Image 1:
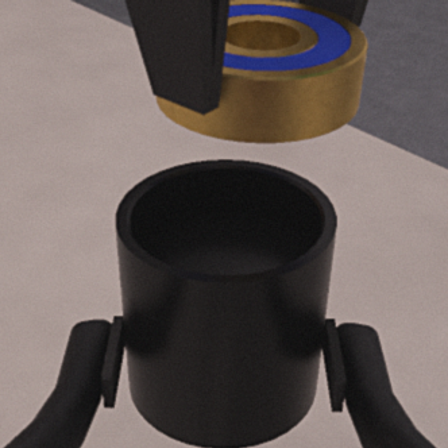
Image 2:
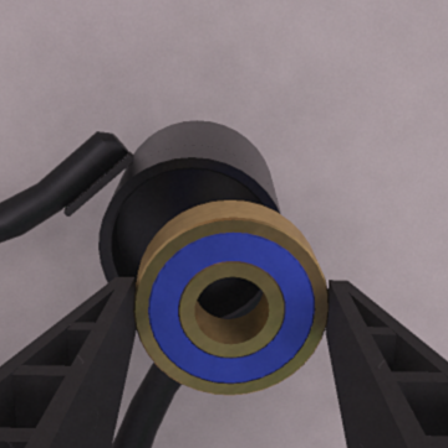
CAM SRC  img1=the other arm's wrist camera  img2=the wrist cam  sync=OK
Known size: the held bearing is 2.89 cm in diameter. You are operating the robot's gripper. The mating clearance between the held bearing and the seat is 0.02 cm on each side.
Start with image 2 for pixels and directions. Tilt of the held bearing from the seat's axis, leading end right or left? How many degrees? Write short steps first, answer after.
Leading end at (228, 287)
10 mm back along its center line: (232, 314)
If it were straight, that would be at (229, 314)
The difference has a component of 2.6 px right
At about 6.89 px/mm, that's 2.6 / 6.89 = 0.4 mm
Its rear end leans asin(0.4 / 10) = 2° that way, so its leading end points left
=> Left, 2°
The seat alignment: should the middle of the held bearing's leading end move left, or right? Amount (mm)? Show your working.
Leading end at (228, 287), seat at (192, 249)
Gap along the axis ≈ 17.0 mm
Pushed straight in, it lands at (227, 250)
Its miss has a component of 34.7 px right
Scale that way ≈ 5.59 px/mm
Offset = 34.7 / 5.59 = 6.2 mm
=> Left, 6.2 mm
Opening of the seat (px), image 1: (225, 215)
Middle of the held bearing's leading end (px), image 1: (256, 96)
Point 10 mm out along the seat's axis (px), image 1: (226, 156)
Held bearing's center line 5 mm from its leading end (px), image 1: (259, 62)
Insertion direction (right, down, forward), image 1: [0.02, 0.73, 0.68]
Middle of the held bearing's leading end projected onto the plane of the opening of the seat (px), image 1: (252, 199)
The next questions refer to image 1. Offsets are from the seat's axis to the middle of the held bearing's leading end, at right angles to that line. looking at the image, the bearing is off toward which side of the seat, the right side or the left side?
the right side
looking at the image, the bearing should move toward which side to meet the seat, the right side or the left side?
the left side
